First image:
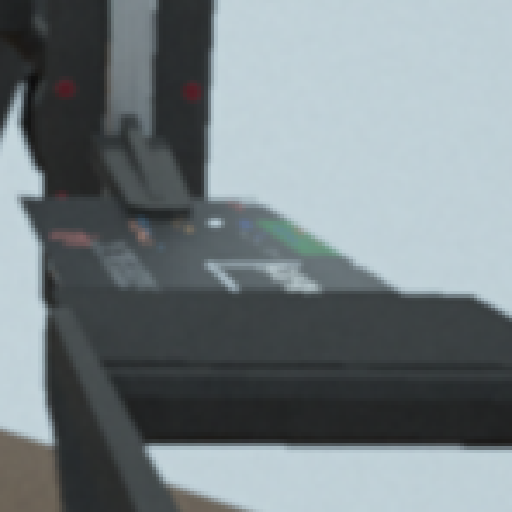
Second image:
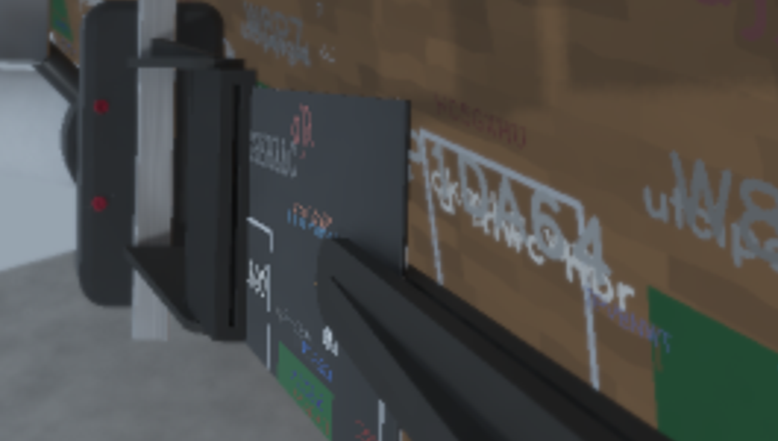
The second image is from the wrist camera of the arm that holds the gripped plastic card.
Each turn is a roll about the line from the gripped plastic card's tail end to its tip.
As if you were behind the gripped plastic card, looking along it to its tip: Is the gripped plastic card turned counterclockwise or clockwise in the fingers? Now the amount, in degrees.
0°
